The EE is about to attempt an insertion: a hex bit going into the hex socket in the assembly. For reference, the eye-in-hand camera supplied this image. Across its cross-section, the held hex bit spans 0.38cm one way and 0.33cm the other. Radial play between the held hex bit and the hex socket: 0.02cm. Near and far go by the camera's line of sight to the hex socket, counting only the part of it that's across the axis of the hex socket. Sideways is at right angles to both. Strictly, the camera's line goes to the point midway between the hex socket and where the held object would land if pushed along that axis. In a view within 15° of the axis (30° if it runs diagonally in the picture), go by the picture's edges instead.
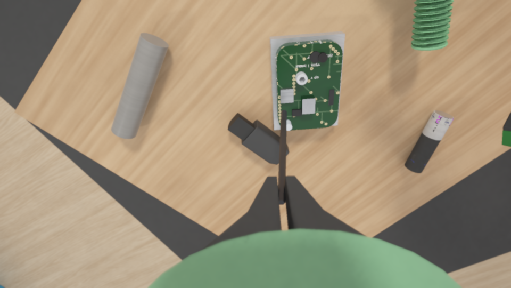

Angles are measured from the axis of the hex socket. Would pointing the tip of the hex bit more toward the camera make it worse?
Yes

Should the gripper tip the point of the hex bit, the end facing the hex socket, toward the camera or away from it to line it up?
Away from it

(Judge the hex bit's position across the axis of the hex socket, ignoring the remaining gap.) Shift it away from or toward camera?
Toward

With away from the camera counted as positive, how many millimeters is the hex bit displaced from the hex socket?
13 mm

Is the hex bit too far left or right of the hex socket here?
left

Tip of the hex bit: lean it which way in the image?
Left

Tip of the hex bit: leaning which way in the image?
Right

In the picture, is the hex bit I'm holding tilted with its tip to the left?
No
